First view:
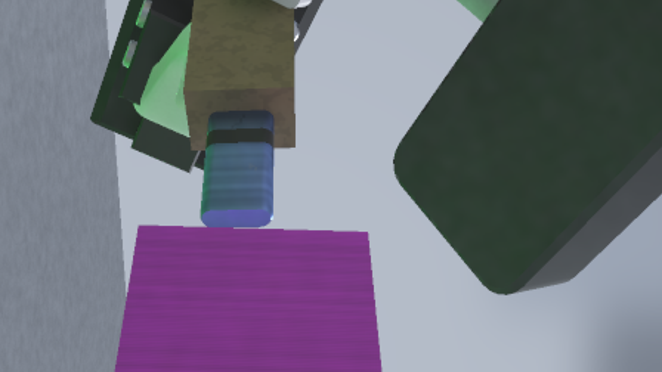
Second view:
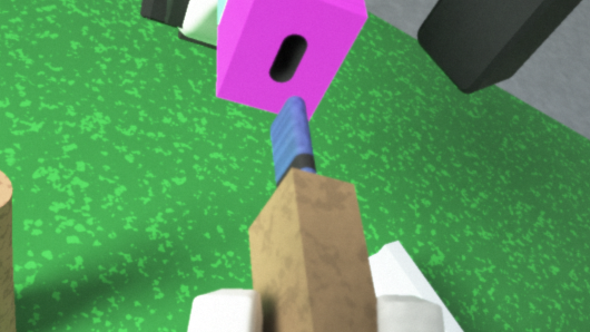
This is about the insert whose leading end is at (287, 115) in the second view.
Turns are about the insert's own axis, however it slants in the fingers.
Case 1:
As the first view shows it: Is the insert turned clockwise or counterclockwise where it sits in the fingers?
counterclockwise
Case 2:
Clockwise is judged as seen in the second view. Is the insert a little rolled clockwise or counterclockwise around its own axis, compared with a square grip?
clockwise
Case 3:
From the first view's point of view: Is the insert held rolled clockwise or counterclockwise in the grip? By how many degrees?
28 deg counterclockwise
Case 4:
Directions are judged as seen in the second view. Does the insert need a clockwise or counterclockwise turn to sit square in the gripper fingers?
counterclockwise
